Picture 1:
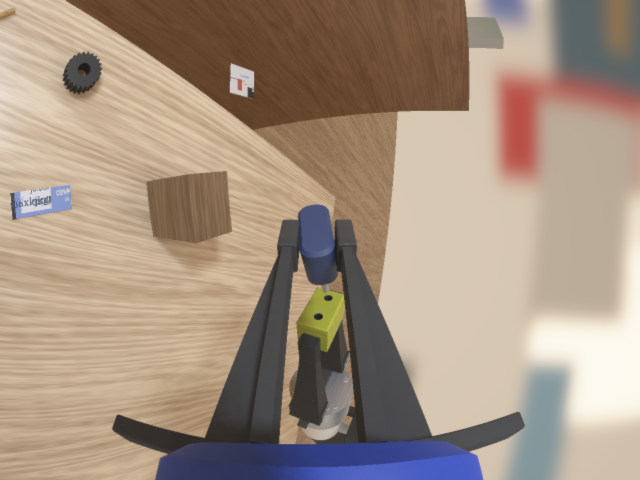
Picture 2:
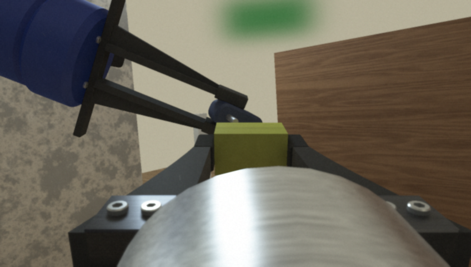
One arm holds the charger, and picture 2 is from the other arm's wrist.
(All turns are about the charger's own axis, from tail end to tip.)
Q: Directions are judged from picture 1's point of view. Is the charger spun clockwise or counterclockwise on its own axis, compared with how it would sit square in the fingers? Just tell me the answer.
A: Counterclockwise
